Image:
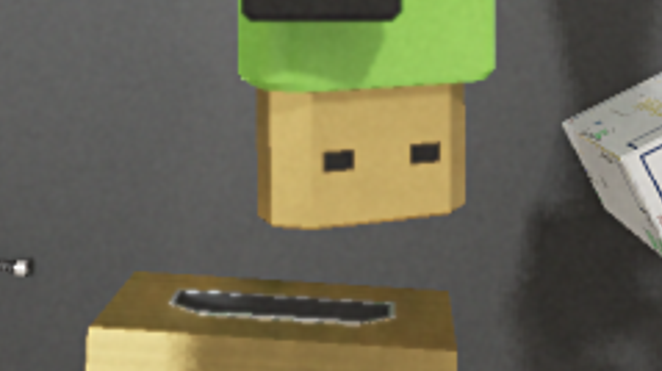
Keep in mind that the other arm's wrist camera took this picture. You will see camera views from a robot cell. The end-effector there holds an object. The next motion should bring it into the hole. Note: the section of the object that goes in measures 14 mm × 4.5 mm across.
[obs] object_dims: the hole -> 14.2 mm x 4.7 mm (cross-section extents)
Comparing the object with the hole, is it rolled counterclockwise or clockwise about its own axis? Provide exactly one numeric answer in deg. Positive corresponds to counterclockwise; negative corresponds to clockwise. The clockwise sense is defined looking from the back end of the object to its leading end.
+25.8

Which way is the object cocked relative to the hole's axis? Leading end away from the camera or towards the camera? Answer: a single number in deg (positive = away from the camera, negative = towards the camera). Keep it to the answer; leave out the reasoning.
+1.2

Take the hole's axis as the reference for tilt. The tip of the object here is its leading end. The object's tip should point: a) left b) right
a

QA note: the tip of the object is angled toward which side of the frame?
Right
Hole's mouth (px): (282, 307)
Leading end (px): (368, 215)
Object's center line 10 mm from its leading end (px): (367, 64)
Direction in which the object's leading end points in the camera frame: [0.01, 1.00, 0.02]
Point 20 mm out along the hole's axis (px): (297, 6)
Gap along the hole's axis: 6 mm
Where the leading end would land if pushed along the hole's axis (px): (363, 311)
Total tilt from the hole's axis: 3.4 deg
